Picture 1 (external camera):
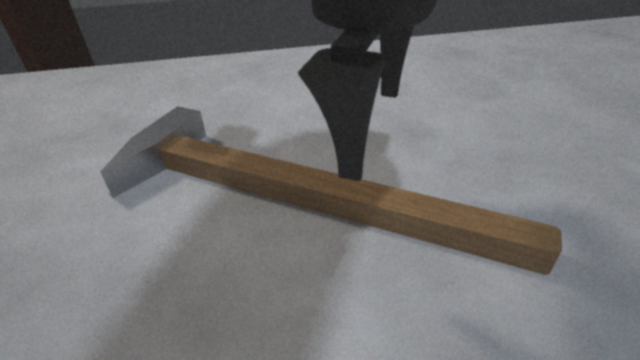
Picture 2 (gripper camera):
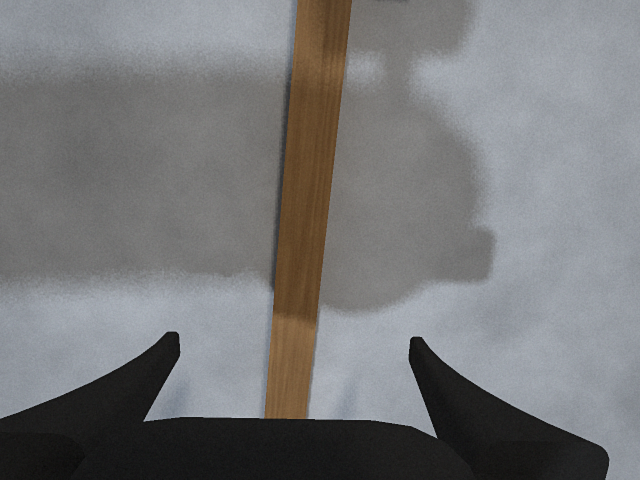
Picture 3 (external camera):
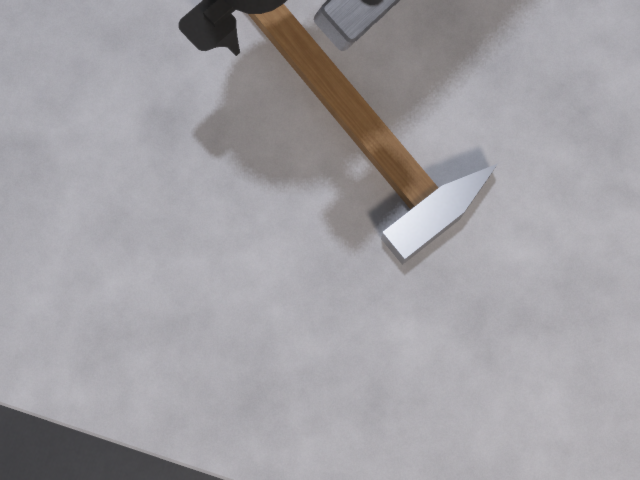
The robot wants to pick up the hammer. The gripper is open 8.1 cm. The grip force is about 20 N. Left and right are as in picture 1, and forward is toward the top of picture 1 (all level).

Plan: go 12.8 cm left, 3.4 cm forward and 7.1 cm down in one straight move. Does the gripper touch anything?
Yes.
